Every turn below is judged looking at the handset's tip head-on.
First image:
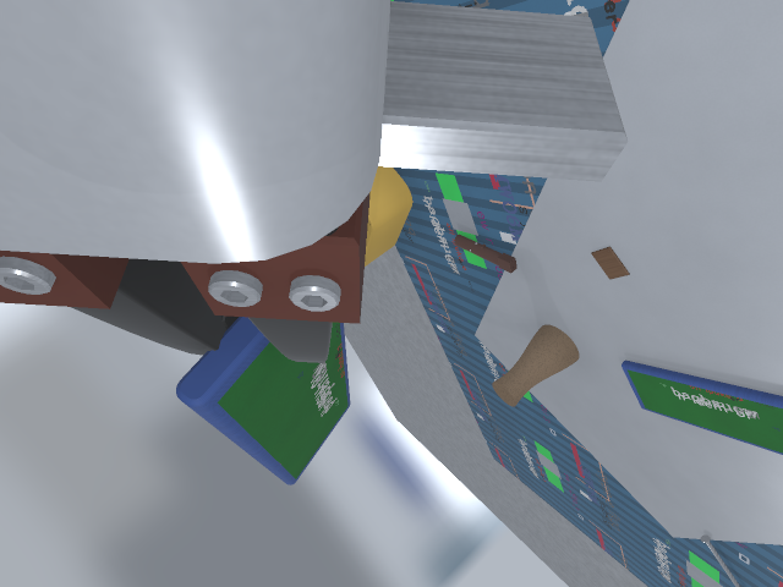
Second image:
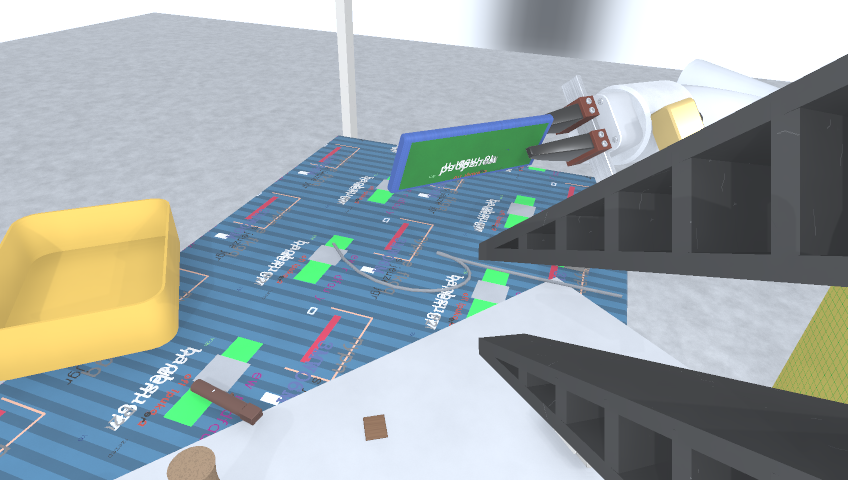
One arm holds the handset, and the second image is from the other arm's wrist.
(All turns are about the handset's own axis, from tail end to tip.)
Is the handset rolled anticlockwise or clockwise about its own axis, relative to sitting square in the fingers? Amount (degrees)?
Anticlockwise, 31°
